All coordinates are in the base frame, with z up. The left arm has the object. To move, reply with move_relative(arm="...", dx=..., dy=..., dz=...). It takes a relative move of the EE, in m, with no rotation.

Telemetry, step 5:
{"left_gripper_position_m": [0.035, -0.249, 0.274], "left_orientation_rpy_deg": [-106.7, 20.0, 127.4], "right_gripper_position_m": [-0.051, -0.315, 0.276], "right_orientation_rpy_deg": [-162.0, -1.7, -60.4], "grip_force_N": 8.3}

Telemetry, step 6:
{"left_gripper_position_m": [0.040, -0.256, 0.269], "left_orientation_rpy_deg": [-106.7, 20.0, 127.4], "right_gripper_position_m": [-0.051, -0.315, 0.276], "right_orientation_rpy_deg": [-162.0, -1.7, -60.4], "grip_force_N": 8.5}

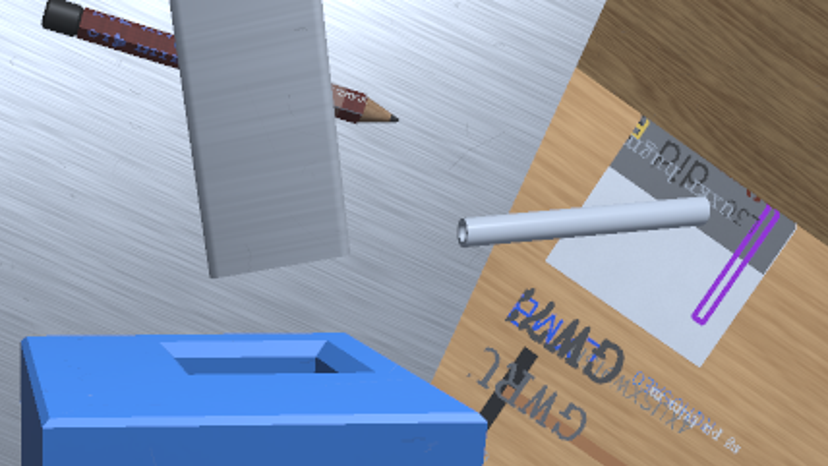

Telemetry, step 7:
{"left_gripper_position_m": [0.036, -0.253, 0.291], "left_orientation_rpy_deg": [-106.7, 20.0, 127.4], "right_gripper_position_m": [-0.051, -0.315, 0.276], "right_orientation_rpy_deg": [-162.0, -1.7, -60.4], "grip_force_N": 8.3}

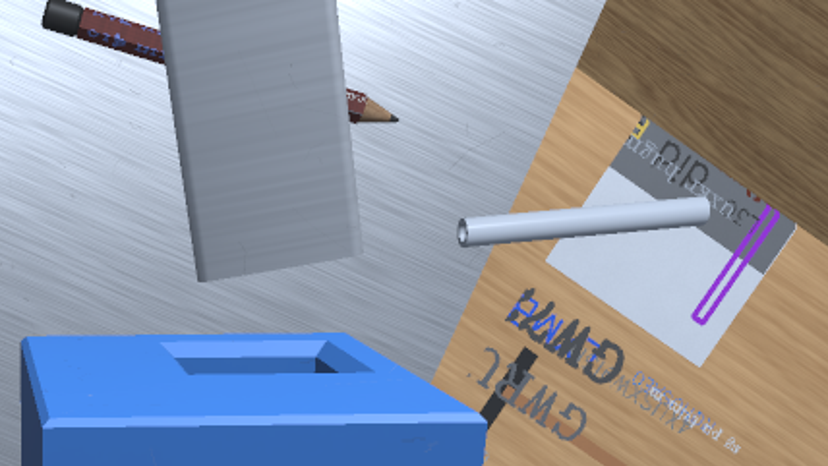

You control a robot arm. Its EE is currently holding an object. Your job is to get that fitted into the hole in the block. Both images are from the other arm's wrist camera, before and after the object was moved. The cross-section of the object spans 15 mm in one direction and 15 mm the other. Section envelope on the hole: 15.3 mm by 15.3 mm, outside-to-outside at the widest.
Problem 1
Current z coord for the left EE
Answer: 0.291
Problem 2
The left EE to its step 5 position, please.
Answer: move_relative(arm="left", dx=-0.001, dy=0.004, dz=-0.017)
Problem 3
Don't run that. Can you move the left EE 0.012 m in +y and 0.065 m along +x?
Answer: move_relative(arm="left", dx=0.065, dy=0.012, dz=0.000)
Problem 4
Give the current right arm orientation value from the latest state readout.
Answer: [-162.0, -1.7, -60.4]
